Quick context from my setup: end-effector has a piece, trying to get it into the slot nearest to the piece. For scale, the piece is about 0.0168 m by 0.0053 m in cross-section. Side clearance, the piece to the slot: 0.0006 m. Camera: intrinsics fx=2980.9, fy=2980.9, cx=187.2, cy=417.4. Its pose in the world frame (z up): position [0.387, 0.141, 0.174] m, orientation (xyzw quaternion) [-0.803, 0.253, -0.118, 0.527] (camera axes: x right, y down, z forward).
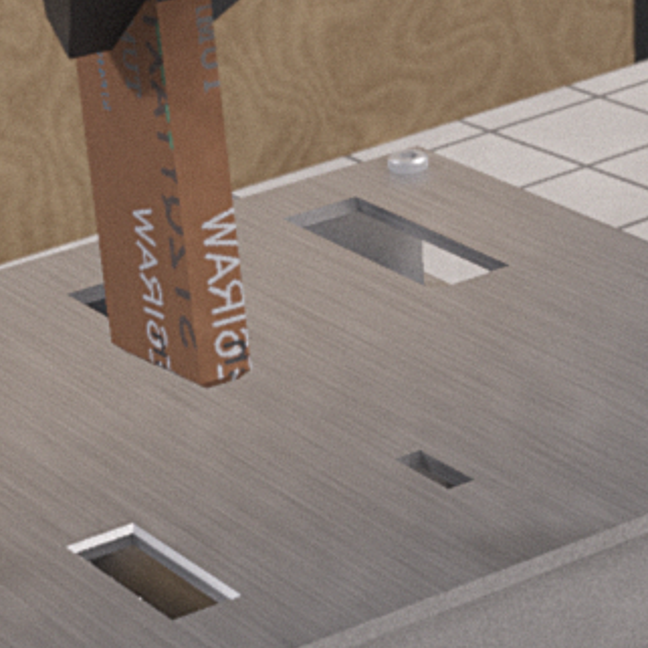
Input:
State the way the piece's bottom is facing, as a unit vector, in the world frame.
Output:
[-0.02, -0.10, -1.00]
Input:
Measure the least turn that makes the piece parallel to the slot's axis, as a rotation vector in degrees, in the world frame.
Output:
[5, -1, 0]
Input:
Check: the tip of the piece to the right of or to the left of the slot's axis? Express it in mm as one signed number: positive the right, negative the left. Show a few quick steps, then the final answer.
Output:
Bottom at (181, 365), slot at (152, 570)
Gap along the axis ≈ 20.0 mm
Pushed straight in, it lands at (197, 558)
Its miss has a component of 46.3 px to the right
Scale that way ≈ 10.63 px/mm
Offset = 46.3 / 10.63 = 4.4 mm
Answer: 4.4
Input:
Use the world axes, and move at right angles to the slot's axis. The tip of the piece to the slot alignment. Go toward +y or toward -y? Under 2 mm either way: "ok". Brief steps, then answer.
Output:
Move to the right ≈ -4.4 mm, along [0.87, -0.49, 0.00]
Move further from the camera ≈ -1.6 mm, along [0.49, 0.87, 0.00]
y: -4.4 × -0.49 + -1.6 × 0.87 = 0.8 mm
Answer: ok
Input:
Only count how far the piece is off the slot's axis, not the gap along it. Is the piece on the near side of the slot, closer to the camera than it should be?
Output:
No
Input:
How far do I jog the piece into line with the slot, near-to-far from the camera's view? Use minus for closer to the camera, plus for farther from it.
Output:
-1.6 mm
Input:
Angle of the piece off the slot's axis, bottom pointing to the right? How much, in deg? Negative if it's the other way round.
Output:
2
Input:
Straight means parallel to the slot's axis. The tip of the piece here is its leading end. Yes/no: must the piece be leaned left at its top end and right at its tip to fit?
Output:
no
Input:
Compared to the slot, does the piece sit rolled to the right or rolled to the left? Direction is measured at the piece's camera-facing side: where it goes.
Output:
Left
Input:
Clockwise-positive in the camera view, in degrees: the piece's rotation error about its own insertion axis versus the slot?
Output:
2°
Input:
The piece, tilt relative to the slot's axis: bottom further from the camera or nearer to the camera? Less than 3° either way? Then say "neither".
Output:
Nearer
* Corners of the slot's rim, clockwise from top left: (74, 547), (131, 527), (232, 594), (173, 616)
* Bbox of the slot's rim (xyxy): [74, 527, 232, 616]
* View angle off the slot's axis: 63°
